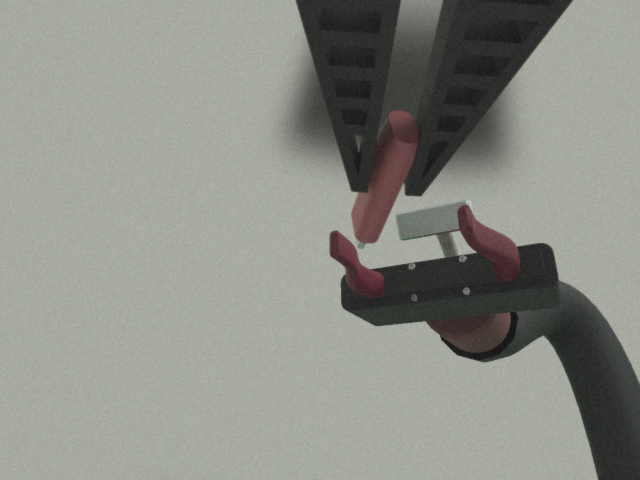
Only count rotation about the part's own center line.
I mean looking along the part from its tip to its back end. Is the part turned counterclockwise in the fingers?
no
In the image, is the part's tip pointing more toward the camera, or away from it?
away
